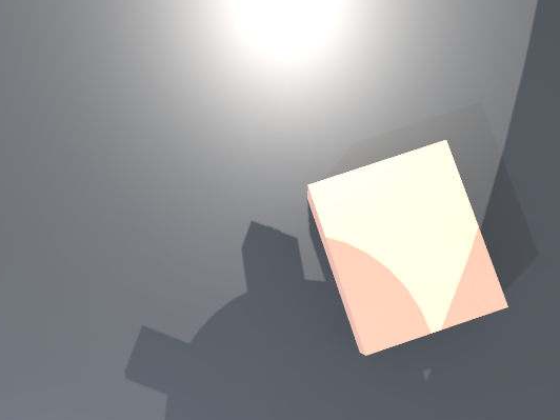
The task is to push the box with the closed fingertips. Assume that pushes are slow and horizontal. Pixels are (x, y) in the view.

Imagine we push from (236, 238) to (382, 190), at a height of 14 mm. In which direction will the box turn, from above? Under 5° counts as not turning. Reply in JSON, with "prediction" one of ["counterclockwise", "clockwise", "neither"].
{"prediction": "clockwise"}
